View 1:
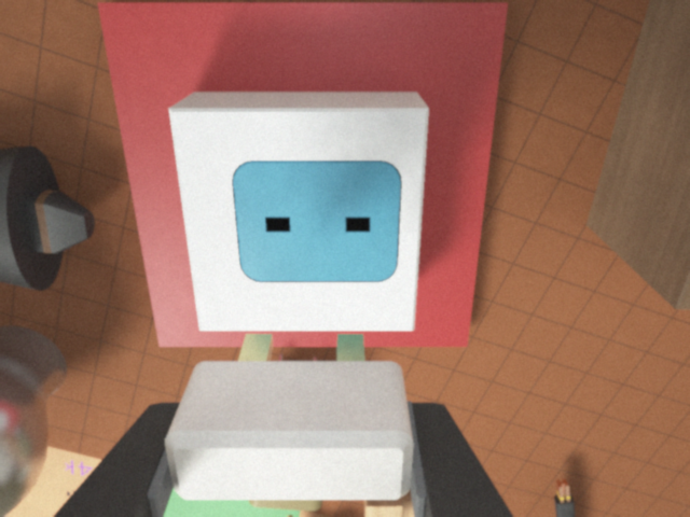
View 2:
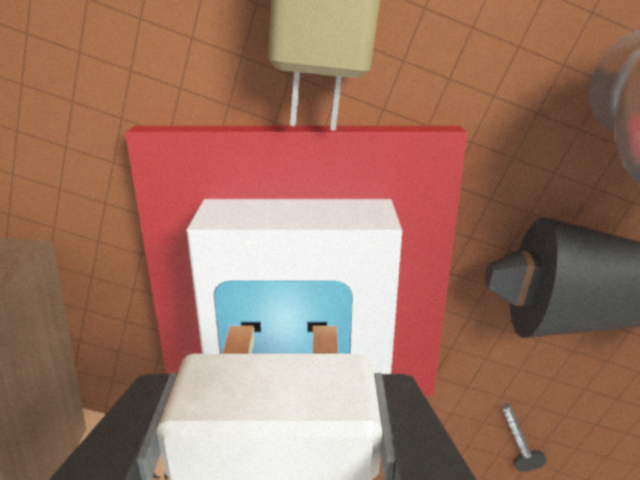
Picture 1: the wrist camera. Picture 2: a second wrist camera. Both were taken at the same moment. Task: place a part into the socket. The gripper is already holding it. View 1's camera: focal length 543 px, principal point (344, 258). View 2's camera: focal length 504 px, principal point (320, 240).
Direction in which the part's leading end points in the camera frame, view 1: [0.00, -0.44, 0.90]
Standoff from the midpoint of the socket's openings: 28 mm
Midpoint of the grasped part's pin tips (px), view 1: (305, 339)
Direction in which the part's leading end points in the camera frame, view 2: [0.00, -0.44, 0.90]
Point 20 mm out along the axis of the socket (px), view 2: (279, 366)
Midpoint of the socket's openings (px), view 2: (284, 327)
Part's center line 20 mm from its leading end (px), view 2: (278, 383)
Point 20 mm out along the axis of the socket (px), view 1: (314, 256)
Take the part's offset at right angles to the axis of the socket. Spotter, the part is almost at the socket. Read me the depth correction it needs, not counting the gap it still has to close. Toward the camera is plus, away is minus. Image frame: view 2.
-19 mm
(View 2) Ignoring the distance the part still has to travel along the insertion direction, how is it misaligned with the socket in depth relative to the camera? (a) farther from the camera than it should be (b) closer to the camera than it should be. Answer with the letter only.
b
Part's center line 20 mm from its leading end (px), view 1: (298, 393)
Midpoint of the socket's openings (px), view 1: (317, 224)
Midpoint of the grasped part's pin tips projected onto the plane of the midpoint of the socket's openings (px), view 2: (289, 278)
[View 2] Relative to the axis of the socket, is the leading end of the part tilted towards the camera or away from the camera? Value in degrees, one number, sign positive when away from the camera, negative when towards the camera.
0
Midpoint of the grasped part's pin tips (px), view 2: (283, 331)
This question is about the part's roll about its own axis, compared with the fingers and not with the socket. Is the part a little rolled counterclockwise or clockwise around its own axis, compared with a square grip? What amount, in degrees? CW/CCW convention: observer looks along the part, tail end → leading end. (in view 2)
0°
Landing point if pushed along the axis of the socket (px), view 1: (311, 284)
